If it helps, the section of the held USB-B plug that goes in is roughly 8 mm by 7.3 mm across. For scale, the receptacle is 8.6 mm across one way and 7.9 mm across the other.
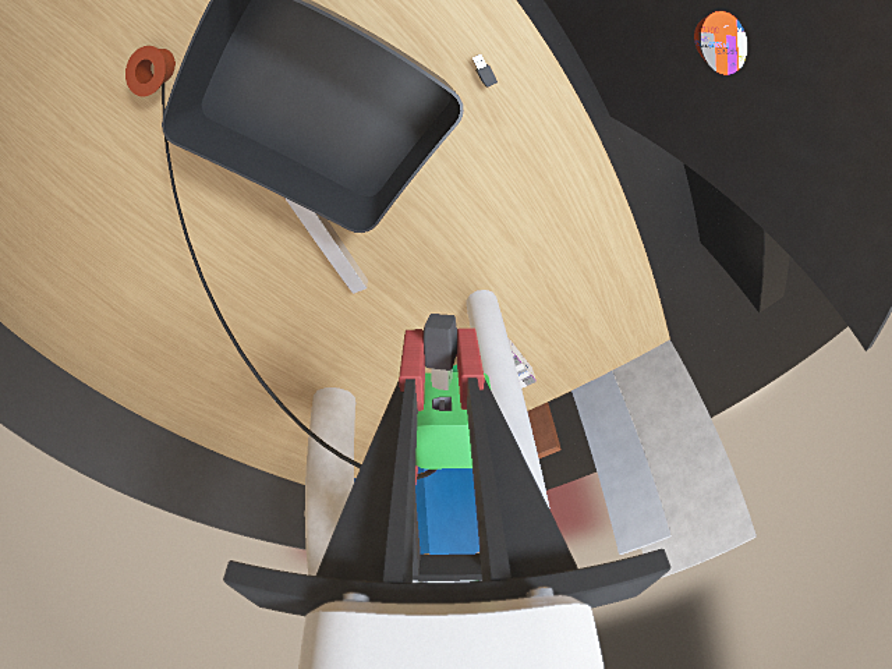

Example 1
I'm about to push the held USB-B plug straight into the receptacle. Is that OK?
Not yet. Twist the held USB-B plug 12° anticlockwise, as seen from its back end. Then guide it straight in.
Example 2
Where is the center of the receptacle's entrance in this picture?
(442, 403)
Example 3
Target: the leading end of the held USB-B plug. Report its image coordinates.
(441, 383)
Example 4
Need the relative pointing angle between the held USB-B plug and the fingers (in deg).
90
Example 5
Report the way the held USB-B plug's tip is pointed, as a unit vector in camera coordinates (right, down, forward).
[0.02, 0.85, 0.53]
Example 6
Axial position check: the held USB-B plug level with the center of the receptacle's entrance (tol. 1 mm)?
No
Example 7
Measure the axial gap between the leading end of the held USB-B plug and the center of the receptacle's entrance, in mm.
11.6
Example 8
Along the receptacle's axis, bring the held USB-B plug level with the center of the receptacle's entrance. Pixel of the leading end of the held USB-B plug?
(442, 403)
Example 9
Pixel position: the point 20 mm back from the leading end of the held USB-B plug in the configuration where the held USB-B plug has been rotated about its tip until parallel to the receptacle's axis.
(440, 344)
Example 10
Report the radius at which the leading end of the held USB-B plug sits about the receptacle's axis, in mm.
0.1
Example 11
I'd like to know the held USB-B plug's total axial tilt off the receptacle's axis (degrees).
0
